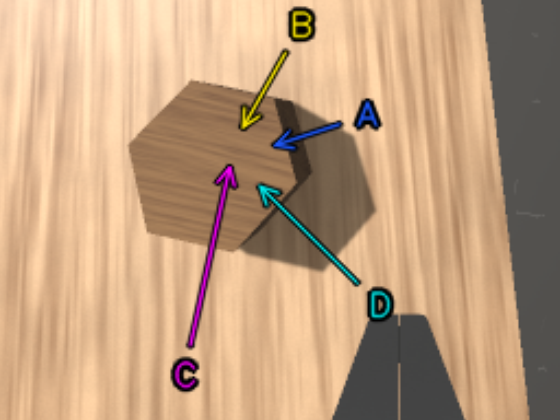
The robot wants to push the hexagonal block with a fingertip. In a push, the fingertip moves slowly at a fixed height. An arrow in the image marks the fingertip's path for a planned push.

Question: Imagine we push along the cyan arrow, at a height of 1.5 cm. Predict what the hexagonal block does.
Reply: It slides along with almost no turn.
